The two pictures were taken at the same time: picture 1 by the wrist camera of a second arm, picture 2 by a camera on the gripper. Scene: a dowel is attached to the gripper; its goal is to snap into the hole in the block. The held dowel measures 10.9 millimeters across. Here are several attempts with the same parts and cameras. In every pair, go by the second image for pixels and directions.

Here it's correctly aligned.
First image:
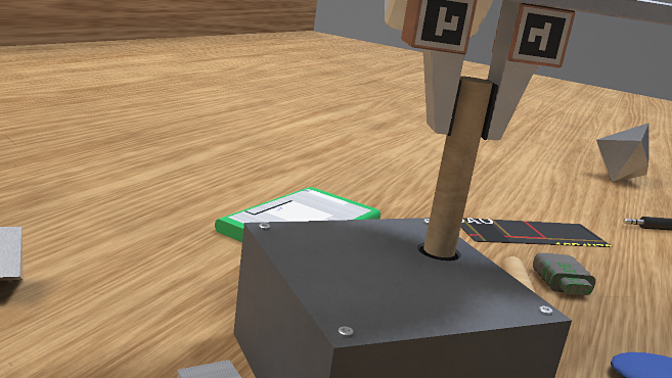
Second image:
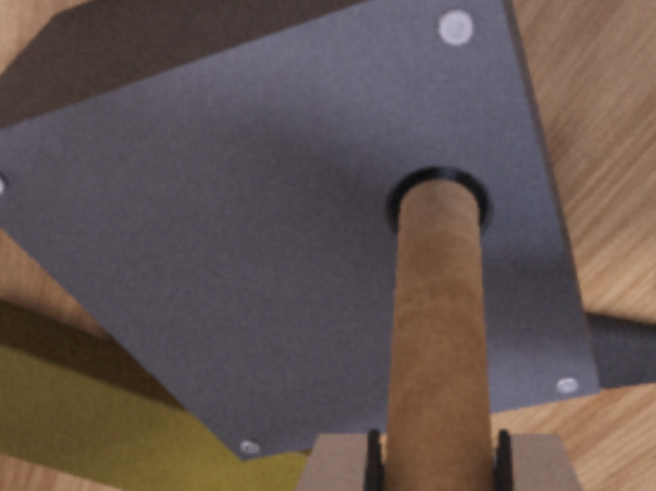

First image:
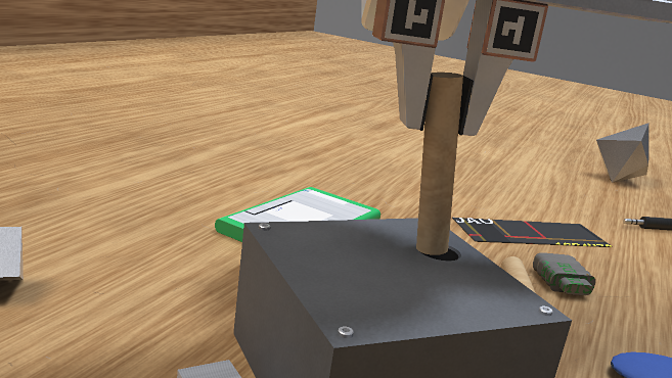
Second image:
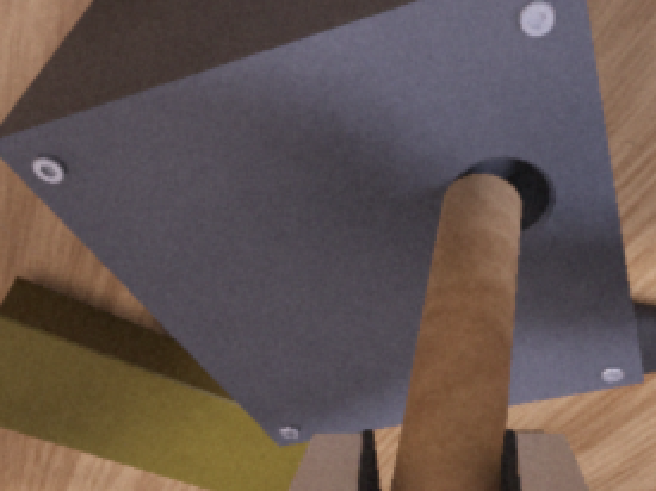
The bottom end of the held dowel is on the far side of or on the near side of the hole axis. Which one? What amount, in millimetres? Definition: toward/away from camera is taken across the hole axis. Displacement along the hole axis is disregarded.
0.3 mm to the near side
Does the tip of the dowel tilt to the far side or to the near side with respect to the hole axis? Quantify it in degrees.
1° to the far side
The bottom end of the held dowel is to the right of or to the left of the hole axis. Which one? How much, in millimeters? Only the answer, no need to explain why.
2.6 mm left
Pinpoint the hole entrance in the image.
[500, 202]
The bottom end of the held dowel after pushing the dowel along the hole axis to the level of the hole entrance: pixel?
[481, 202]
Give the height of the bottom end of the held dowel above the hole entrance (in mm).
0.8
